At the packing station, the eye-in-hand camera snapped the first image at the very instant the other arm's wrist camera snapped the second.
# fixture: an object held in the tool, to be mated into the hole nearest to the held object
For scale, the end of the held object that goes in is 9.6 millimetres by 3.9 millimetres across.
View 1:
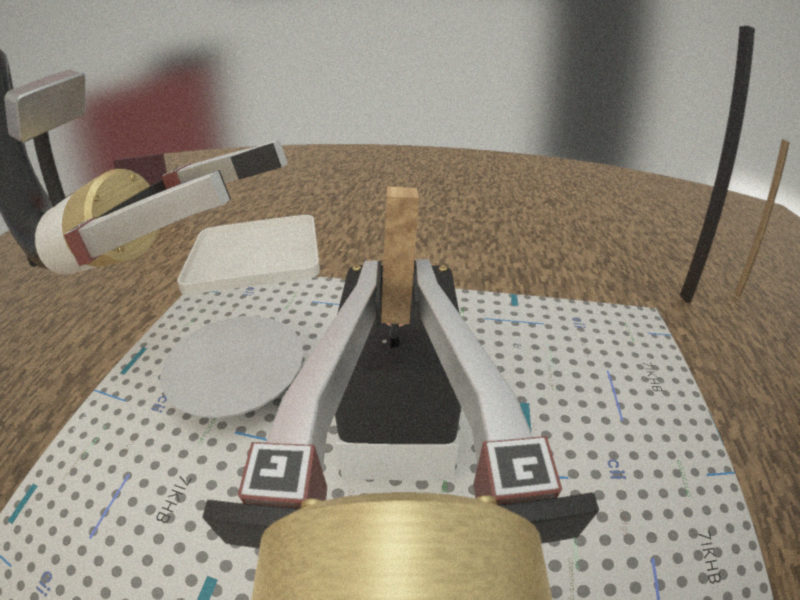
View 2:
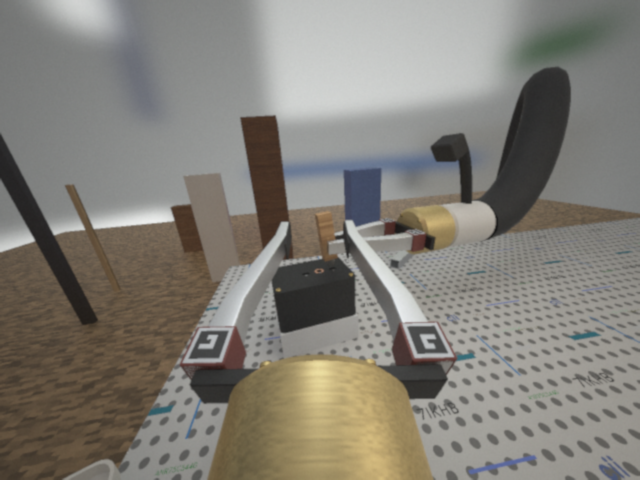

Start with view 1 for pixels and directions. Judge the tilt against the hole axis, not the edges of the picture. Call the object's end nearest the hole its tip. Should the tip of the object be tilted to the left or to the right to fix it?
The tip should be tilted to the right.
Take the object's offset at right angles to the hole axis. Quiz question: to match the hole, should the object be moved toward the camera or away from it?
Toward it
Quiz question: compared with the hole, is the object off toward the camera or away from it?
Away from it
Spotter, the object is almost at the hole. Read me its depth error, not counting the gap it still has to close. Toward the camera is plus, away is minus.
-1 mm
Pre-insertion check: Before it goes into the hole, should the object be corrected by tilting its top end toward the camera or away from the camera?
Its top end should be tilted 4.3° toward the camera.
